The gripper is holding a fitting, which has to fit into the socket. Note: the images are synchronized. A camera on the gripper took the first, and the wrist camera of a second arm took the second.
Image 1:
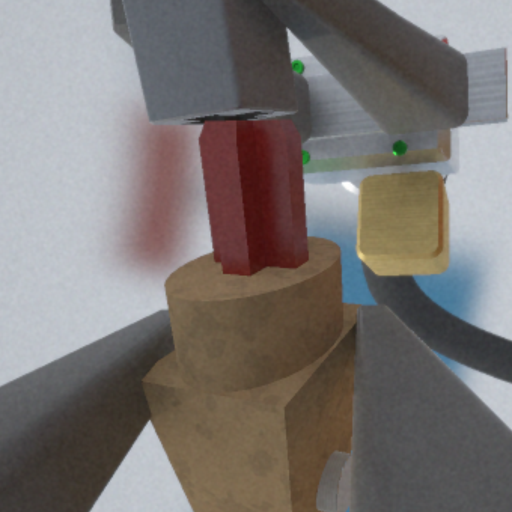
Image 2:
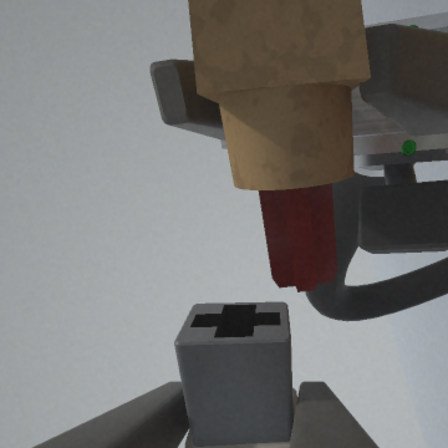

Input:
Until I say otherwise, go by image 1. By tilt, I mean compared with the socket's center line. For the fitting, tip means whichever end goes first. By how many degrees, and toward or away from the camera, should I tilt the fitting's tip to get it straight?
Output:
4.6 degrees, away from the camera.
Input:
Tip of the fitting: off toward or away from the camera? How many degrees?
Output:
Toward, 4.6°
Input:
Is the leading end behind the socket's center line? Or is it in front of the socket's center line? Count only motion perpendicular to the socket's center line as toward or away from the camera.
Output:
in front
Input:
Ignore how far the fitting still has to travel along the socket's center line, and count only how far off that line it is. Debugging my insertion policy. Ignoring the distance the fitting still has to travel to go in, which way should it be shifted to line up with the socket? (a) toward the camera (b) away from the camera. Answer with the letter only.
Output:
b
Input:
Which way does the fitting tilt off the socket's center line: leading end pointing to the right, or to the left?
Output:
right
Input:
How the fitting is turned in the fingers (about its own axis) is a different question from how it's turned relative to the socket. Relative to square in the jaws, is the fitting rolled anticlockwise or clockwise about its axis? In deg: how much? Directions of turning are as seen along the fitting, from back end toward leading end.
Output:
anticlockwise, 18.6°
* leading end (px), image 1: (247, 120)
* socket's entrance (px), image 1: (228, 118)
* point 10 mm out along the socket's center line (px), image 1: (238, 175)
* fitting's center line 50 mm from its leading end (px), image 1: (277, 421)
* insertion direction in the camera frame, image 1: [-0.11, -0.96, -0.27]
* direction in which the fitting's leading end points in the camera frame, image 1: [-0.02, -0.94, -0.33]
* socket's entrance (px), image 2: (237, 319)
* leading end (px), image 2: (305, 282)
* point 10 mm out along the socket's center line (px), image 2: (231, 265)
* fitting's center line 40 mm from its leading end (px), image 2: (280, 48)
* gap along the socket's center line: 2.4 mm
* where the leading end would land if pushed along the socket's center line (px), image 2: (305, 292)
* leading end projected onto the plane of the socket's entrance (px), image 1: (244, 102)
